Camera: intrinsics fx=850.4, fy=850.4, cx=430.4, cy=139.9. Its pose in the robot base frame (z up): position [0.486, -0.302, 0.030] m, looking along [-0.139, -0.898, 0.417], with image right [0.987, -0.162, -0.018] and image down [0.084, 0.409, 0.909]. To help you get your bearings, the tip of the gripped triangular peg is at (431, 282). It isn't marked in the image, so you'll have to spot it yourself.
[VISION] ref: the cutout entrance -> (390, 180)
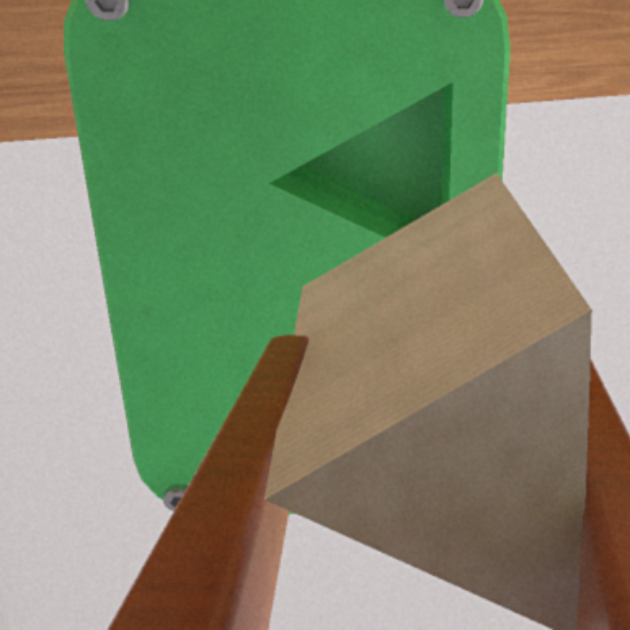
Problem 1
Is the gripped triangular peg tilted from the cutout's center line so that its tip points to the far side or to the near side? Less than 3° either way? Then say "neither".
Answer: far side

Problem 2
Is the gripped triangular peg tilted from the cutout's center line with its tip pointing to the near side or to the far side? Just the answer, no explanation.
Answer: far side

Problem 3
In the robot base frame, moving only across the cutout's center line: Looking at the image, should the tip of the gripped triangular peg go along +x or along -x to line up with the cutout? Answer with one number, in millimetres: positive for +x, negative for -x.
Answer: -2.3

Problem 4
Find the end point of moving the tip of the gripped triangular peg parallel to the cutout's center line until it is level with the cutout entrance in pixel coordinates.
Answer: (411, 158)

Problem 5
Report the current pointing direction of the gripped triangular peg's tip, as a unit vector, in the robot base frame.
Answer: [-0.23, -0.94, 0.24]

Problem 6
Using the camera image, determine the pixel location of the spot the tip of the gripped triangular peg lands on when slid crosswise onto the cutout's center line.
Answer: (404, 309)

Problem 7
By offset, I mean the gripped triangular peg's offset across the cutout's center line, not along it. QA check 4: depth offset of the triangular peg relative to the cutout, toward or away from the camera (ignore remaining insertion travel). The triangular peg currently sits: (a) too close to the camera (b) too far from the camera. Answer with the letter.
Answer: a

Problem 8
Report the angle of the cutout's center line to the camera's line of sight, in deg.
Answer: 28

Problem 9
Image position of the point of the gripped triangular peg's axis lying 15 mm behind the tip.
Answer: (450, 360)

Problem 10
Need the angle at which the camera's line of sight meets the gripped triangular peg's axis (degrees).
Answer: 21

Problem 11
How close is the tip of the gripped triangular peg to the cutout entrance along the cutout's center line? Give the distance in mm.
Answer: 24.4 mm

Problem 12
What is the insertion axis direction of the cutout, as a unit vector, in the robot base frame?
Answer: [-0.25, -0.97, 0.00]
